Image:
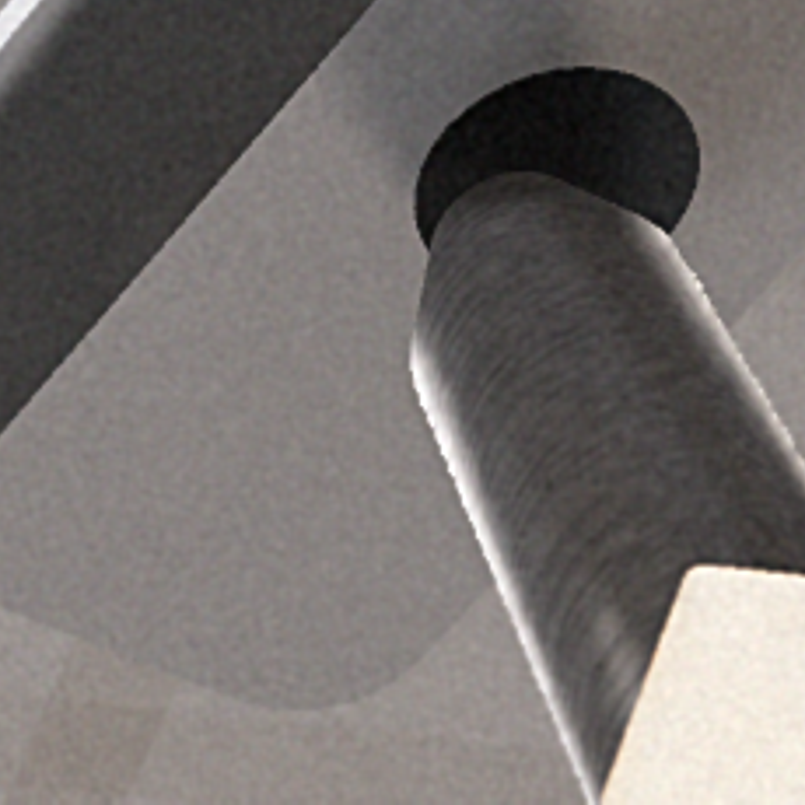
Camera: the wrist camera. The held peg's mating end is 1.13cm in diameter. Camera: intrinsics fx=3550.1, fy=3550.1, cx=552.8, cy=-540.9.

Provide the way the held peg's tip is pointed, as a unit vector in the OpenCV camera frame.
[-0.25, -0.28, 0.93]
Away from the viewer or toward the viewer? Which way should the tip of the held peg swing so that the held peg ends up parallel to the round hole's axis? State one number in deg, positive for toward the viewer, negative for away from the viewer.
+11
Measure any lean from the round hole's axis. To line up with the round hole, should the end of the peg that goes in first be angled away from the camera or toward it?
toward
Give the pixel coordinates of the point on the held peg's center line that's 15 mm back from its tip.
(616,454)
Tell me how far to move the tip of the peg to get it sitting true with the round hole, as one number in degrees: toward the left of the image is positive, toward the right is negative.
-5°
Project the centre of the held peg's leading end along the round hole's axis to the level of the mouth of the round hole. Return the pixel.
(500,208)
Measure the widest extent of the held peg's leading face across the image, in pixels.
172
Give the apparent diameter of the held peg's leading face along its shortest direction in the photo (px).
146
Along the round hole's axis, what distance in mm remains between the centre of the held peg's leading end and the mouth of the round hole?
2.4 mm
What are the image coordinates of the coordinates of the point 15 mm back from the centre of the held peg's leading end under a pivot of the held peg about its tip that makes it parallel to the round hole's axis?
(603,528)
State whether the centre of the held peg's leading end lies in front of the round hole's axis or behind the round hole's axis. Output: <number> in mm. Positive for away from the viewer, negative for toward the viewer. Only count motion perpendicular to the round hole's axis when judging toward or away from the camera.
+0.2
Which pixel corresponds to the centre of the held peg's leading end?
(513,249)
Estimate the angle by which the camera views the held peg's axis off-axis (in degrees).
32
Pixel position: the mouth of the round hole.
(558,184)
